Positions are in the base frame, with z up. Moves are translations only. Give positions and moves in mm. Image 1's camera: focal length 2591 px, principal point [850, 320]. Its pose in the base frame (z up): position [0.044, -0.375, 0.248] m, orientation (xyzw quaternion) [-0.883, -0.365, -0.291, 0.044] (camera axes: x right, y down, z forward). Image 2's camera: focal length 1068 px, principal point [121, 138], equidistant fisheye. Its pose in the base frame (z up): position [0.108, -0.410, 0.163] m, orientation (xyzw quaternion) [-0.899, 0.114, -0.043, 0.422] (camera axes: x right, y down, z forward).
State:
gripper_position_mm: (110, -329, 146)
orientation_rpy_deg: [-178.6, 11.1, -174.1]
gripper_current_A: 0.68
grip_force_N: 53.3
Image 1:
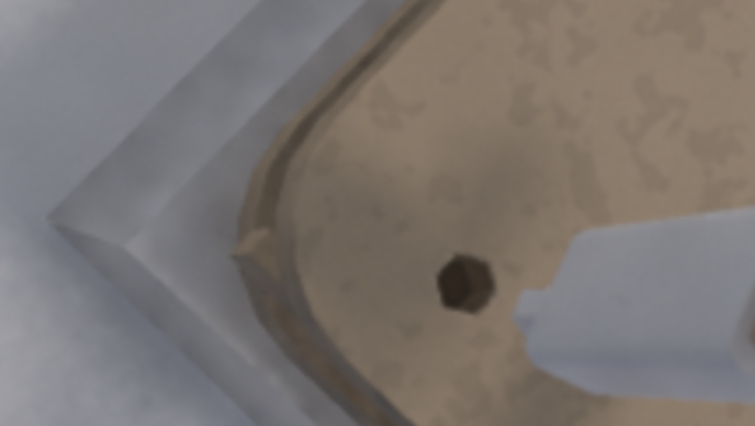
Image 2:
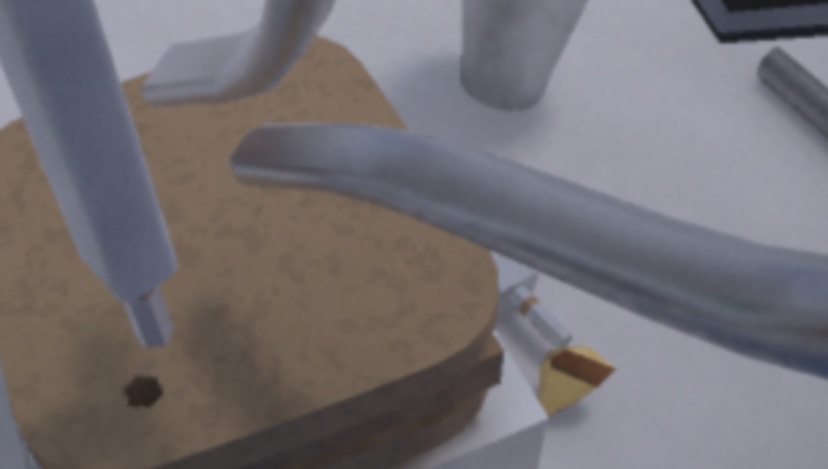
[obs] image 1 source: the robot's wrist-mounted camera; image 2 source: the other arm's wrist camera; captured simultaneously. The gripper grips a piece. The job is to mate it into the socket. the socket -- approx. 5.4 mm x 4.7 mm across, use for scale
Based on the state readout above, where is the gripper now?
(110, -329, 146)
